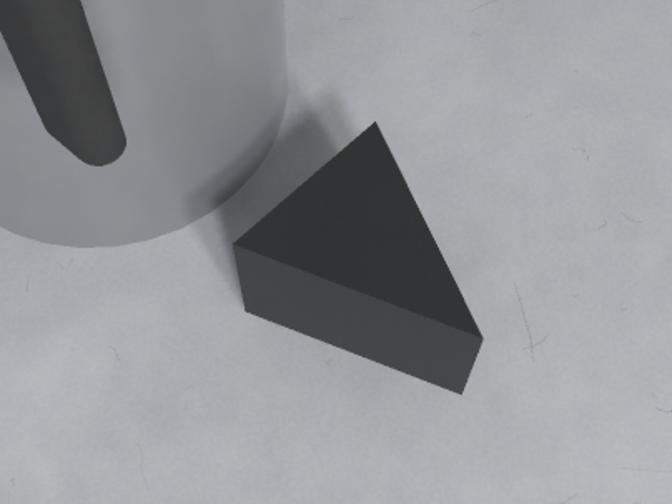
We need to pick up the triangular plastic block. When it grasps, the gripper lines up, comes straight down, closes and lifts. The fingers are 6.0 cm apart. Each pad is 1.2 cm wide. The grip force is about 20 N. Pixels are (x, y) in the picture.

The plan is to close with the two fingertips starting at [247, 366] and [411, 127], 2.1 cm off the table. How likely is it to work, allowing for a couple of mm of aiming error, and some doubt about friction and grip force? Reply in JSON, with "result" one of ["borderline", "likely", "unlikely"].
{"result": "likely"}
